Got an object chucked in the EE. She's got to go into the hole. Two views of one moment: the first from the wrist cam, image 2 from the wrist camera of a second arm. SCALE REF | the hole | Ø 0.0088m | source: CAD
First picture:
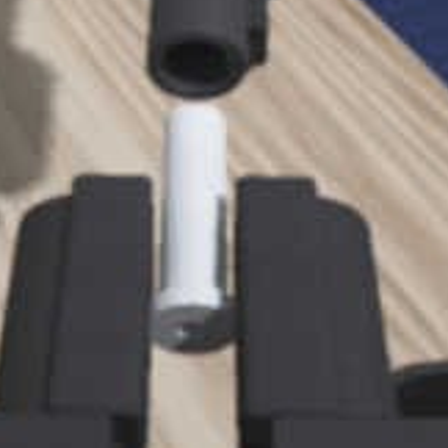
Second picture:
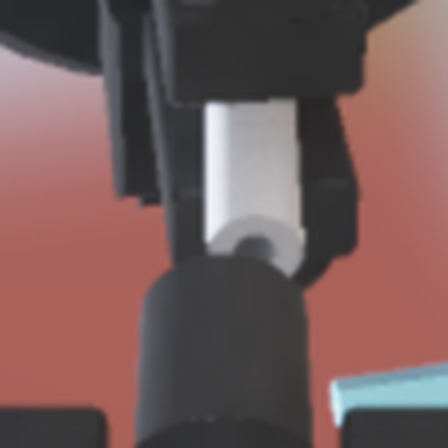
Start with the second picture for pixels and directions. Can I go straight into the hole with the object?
No. Move the object 2.4 mm left. Then guide it straight in.
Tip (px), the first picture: [194, 124]
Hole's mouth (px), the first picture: [195, 67]
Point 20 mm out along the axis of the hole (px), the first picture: [191, 206]
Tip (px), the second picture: [254, 252]
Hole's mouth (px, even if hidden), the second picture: [223, 315]
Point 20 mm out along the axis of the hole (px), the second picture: [223, 142]
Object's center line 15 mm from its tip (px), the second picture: [252, 131]
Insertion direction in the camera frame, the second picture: [0.00, 0.53, -0.85]
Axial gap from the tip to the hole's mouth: 6.8 mm
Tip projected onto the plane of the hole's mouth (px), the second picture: [256, 315]
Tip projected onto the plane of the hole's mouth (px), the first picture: [195, 80]

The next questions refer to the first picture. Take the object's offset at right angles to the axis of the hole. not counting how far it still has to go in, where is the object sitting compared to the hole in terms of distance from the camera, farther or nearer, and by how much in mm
farther, 2.4 mm

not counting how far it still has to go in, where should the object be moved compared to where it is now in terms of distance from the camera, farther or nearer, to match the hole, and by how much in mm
nearer, 2.4 mm
